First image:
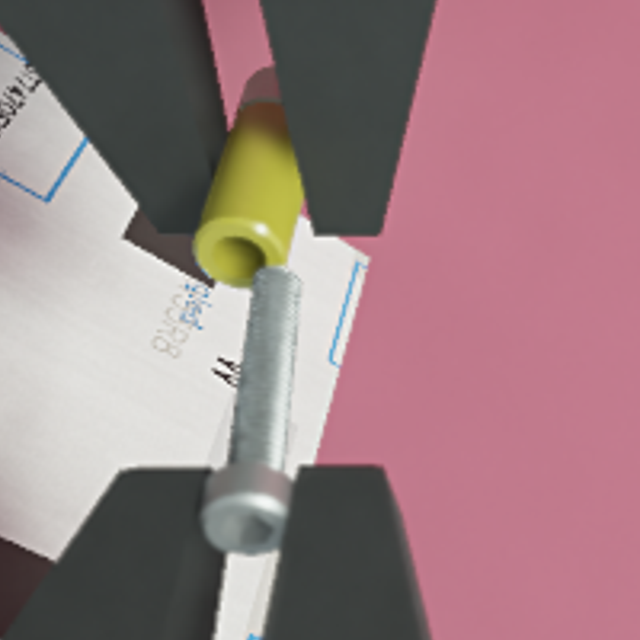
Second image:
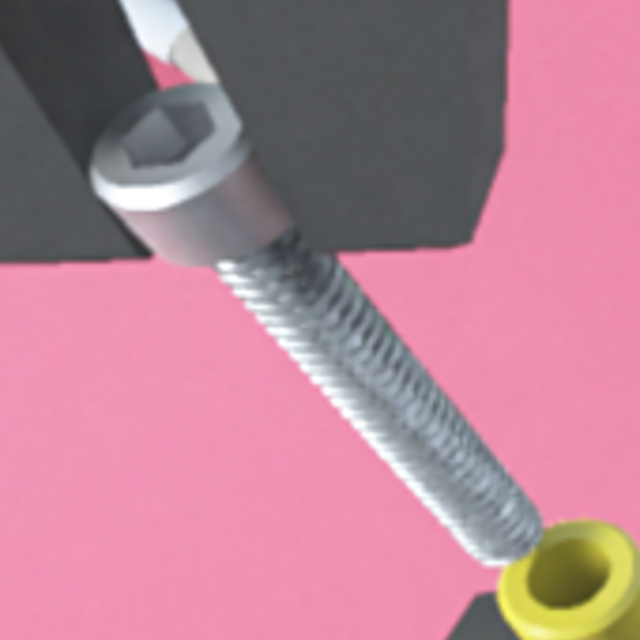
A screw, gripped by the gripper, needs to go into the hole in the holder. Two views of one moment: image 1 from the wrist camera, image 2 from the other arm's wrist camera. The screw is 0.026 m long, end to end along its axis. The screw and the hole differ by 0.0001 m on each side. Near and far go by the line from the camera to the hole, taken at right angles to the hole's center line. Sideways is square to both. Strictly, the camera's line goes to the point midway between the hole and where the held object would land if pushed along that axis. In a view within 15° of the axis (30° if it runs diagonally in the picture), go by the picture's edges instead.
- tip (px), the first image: [277, 283]
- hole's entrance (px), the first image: [239, 257]
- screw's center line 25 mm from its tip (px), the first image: [249, 514]
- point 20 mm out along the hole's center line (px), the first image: [189, 435]
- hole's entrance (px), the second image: [568, 573]
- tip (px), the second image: [508, 535]
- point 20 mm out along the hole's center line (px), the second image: [394, 305]
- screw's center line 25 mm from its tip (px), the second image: [194, 164]
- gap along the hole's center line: 1.2 mm
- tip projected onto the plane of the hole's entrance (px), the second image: [517, 548]
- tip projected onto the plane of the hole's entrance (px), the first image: [280, 274]

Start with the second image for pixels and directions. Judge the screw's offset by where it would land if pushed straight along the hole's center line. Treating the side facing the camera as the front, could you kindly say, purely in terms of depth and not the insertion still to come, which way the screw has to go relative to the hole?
Toward the front

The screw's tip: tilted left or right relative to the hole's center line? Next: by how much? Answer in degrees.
right, 3.9 degrees

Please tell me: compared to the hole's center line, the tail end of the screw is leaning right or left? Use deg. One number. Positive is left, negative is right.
3.9

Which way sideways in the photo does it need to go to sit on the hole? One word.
right

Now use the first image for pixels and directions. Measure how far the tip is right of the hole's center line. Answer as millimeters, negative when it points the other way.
3.3
